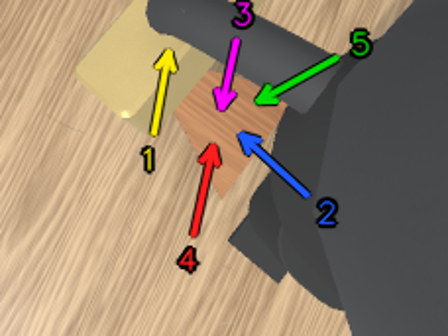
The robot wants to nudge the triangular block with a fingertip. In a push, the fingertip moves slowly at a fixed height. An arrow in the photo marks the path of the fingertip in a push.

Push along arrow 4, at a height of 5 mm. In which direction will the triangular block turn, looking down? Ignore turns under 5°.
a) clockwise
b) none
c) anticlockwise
c
